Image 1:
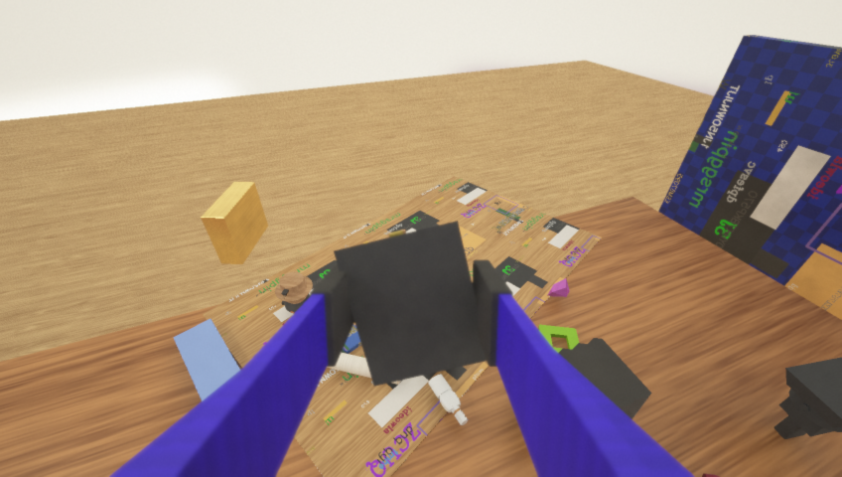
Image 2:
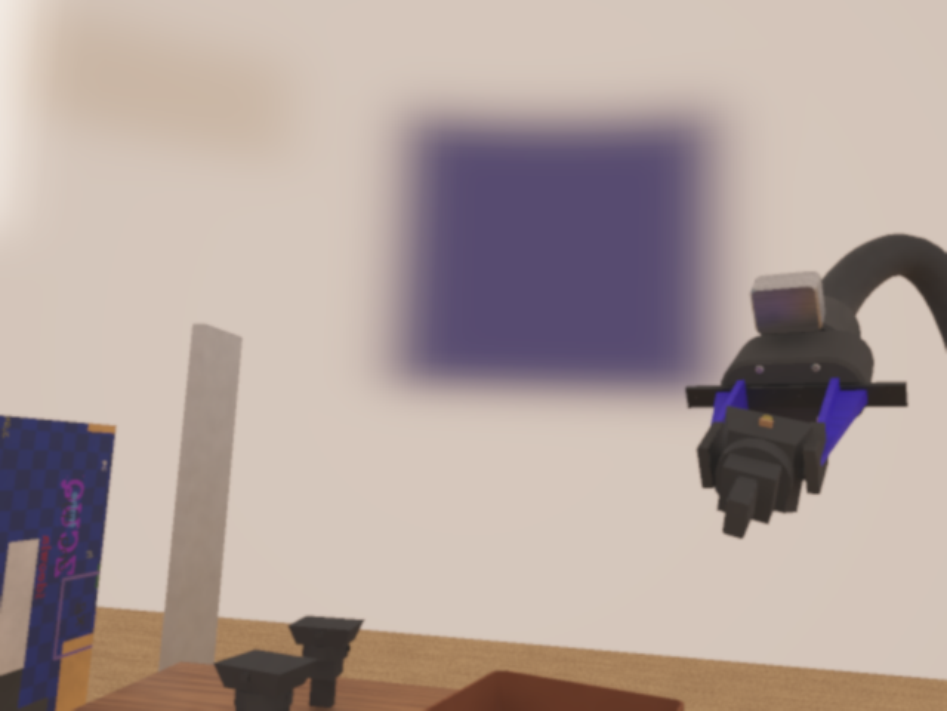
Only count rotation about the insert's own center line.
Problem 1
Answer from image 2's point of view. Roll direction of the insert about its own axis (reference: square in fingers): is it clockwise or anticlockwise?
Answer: clockwise

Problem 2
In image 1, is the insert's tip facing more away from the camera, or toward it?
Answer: away

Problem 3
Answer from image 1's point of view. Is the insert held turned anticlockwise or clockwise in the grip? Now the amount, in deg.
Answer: anticlockwise, 14°

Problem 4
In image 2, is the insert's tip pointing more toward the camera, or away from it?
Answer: toward
